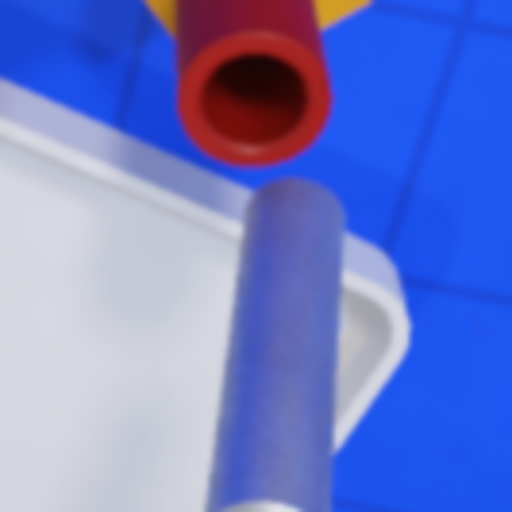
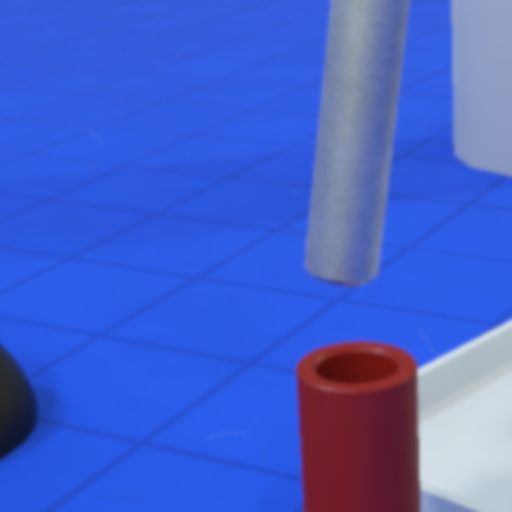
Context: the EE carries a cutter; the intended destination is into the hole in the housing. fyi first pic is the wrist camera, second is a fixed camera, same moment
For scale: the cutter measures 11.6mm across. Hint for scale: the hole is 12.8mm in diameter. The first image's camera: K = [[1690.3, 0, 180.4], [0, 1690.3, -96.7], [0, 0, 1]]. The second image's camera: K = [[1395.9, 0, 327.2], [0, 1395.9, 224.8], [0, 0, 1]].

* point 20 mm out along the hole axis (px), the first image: [264, 194]
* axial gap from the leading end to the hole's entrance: 11.2 mm
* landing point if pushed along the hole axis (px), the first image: [288, 161]
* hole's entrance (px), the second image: [356, 364]
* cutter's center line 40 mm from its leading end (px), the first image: [271, 471]
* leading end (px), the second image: [340, 276]
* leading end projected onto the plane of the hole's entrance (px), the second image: [343, 341]
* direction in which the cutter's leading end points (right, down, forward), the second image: [-0.10, 0.95, 0.28]

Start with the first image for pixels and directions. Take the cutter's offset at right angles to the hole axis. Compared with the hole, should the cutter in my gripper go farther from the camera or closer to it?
It should go closer to the camera.

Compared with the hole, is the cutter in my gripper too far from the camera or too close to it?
It's too far from the camera.
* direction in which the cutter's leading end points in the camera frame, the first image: [0.12, -0.45, 0.88]

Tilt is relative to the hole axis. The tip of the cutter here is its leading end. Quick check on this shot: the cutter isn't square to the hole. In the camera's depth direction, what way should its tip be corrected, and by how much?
Away from the camera, 3°

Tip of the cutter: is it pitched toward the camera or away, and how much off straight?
Toward, 3°
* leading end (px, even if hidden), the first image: [295, 212]
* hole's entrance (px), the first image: [254, 103]
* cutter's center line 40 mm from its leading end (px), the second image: [368, 23]

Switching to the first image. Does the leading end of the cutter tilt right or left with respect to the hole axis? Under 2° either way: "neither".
right

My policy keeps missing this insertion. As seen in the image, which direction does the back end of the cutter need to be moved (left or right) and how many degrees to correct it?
Right, 8 degrees

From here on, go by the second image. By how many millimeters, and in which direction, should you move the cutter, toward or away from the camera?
8.9 mm toward the camera

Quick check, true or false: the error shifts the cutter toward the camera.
False
